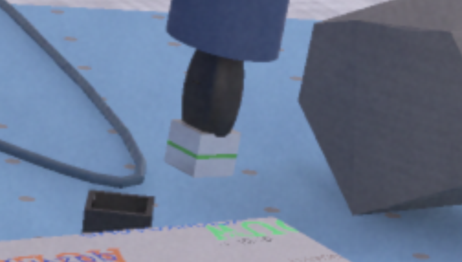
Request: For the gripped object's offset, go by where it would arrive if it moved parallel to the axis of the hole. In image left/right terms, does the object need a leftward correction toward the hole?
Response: Yes
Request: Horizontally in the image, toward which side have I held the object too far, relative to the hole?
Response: The right.
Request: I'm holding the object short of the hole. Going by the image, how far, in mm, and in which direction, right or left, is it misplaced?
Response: 14.8 mm, right
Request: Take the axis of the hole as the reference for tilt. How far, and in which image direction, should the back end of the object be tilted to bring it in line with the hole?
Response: 4.2° to the left
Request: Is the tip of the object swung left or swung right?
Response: It's swung left.
